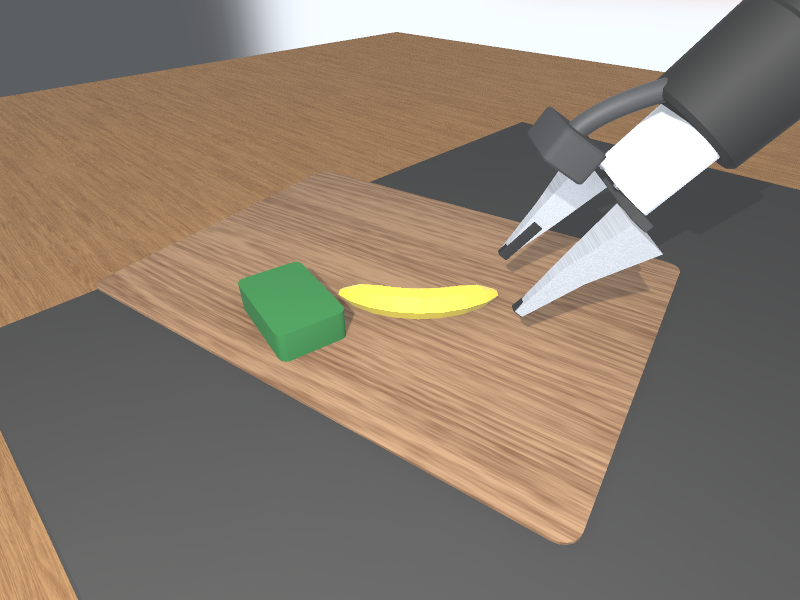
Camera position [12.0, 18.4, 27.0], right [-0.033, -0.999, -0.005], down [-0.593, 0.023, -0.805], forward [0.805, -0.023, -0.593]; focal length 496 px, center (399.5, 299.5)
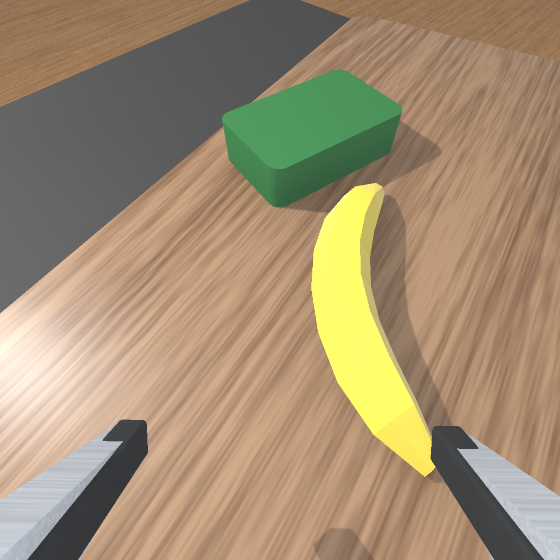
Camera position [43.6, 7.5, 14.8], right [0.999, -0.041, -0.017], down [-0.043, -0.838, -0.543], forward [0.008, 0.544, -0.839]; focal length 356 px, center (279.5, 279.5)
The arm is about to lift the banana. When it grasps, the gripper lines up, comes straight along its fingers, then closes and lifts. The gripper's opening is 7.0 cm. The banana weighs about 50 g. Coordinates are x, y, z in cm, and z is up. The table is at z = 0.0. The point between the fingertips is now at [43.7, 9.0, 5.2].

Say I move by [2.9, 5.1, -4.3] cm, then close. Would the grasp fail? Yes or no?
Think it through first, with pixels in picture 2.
Open fingertips: [267, 323] and [432, 325]
Their height above the table: 1.0 cm
Way in: clear.
The fingers overlap it by 1.9 cm from their tips.
Width at the pads: 2.8 cm
Once gripped, the pads press on it about 15° from head-on.
Weight: about 50 g
Center of mass: [355, 289]
The pads can hold that.
Answer: No

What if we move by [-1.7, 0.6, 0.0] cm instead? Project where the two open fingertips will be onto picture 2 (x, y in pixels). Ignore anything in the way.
[84, 416] and [356, 421]
